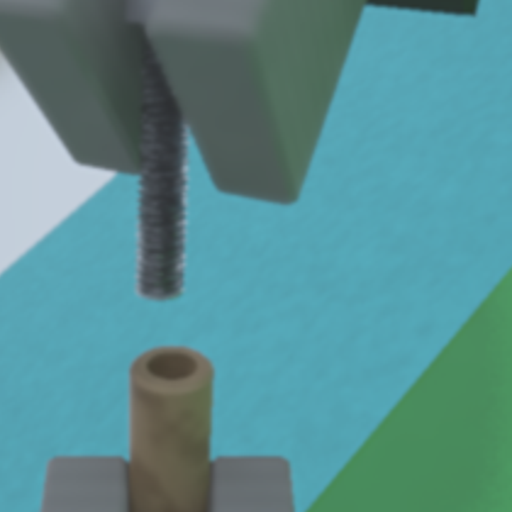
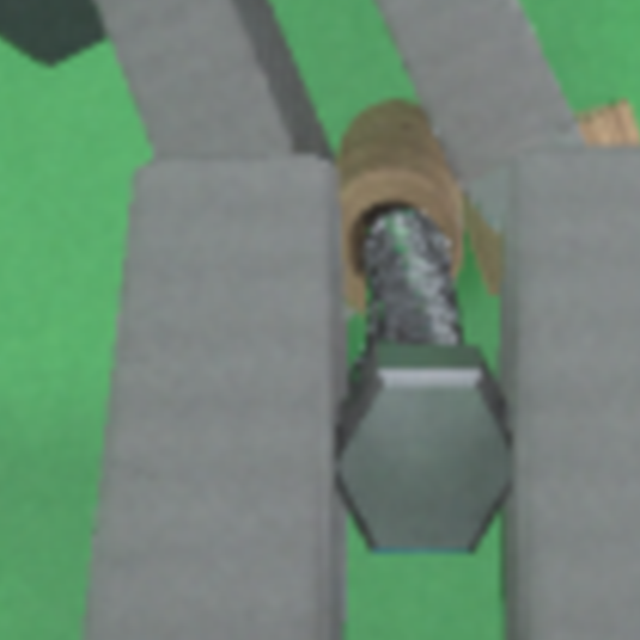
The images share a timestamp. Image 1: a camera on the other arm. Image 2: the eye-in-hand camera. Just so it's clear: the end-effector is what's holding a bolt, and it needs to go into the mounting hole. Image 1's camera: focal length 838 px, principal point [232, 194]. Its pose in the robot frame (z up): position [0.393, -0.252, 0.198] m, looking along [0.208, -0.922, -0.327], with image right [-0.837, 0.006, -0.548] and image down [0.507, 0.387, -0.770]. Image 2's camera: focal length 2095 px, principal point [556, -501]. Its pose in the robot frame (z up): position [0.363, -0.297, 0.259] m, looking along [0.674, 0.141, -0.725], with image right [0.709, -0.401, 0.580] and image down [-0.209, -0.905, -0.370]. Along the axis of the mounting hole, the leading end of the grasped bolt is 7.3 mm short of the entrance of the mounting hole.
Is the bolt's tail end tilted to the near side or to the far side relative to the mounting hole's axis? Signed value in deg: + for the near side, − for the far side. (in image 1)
-6
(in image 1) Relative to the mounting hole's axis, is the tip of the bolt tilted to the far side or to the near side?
near side
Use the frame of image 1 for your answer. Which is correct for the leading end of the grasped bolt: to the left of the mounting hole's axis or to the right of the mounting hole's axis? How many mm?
left, 1.2 mm
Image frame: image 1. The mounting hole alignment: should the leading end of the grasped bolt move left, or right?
right
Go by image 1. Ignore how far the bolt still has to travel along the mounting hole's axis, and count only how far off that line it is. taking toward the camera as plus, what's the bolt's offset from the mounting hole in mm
+0.7 mm
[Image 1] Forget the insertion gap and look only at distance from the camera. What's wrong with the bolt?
Too close to the camera.
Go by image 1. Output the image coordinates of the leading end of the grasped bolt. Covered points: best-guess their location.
[159, 292]
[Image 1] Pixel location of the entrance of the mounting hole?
[172, 365]
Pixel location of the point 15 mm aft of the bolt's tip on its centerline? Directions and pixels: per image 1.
[165, 108]
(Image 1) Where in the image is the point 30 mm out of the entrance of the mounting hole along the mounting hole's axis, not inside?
[180, 8]
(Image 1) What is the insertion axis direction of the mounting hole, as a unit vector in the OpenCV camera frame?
[-0.05, 0.93, 0.36]
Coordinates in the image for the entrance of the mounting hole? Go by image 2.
[391, 246]
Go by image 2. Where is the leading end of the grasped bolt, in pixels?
[406, 252]
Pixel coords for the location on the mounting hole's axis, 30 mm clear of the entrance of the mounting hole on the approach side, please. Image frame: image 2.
[383, 415]
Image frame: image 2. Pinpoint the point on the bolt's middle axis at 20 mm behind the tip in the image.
[422, 416]
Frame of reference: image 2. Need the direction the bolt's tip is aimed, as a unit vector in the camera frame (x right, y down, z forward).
[-0.10, 0.06, 0.99]
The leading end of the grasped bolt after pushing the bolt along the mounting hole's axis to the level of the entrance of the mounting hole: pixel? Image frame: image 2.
[406, 221]
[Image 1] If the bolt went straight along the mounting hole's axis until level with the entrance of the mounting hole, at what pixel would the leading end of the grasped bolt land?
[158, 369]
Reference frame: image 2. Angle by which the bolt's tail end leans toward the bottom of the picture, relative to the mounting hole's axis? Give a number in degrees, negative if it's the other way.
5
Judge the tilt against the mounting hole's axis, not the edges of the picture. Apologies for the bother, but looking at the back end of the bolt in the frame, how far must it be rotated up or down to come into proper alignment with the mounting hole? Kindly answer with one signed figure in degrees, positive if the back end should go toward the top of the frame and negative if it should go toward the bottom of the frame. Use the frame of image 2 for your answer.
+5°
